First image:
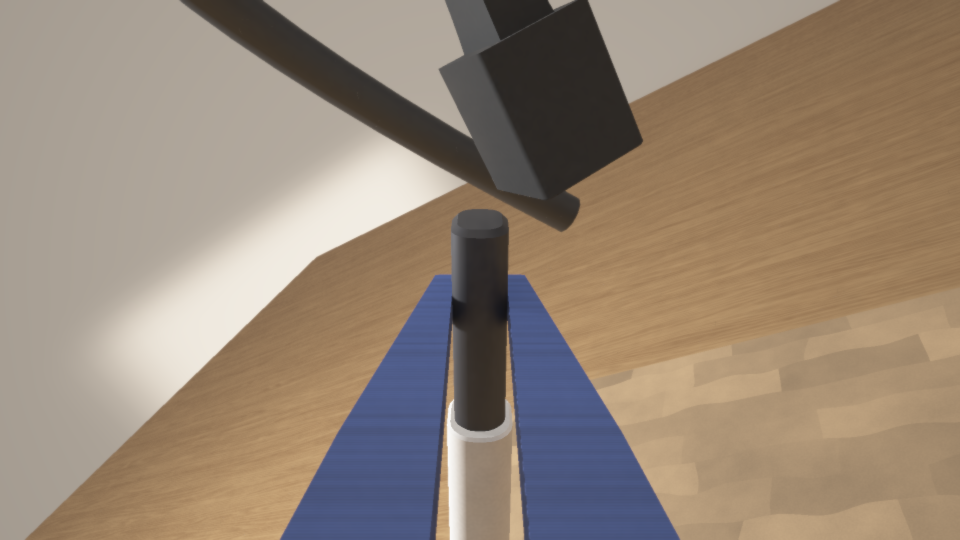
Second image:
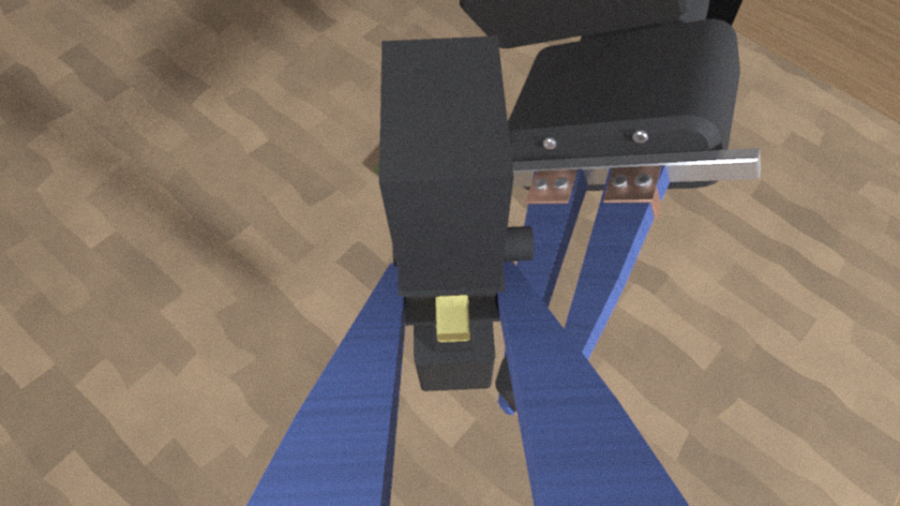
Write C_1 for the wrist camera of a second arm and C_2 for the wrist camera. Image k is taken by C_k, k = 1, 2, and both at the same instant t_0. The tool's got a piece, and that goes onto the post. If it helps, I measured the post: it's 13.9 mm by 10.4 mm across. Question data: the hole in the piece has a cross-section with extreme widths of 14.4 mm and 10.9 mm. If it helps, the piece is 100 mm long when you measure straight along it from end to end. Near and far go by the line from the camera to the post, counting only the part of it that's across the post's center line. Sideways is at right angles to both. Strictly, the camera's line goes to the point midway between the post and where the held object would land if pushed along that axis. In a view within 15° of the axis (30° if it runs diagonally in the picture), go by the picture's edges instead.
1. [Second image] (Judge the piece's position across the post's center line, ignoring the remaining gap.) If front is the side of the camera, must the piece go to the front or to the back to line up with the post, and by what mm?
To the front, 12.3 mm.
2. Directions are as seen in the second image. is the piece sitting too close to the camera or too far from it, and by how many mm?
too far from the camera, 12.3 mm
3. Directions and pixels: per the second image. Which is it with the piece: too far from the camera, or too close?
Too far from the camera, 12.3 mm.
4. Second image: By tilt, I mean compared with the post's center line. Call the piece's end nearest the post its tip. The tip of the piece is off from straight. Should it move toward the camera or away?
toward
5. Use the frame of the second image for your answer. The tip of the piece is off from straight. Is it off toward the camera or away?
away
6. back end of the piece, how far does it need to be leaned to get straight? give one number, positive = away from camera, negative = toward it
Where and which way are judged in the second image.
+23°
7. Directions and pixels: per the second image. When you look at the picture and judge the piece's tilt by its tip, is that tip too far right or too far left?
The tip is too far left.
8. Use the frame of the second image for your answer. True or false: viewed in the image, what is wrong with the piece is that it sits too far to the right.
False
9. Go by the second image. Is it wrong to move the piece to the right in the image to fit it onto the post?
No
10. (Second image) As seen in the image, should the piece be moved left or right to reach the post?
Right
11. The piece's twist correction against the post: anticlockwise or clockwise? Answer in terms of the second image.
The twist correction is clockwise.
